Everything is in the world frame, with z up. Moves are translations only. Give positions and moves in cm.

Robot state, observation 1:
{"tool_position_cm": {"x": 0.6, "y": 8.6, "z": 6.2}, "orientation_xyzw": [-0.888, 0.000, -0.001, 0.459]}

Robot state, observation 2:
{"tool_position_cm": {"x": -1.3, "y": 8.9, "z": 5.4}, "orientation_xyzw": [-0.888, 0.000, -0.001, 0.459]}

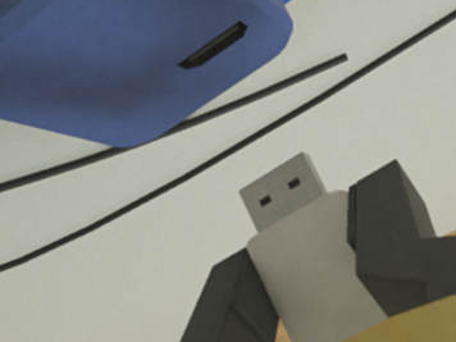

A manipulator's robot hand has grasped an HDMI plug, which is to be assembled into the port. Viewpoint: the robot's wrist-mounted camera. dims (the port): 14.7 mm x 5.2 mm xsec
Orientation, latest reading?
[-0.888, 0.000, -0.001, 0.459]
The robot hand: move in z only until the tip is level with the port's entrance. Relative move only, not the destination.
{"x": 0.0, "y": 0.0, "z": -2.6}
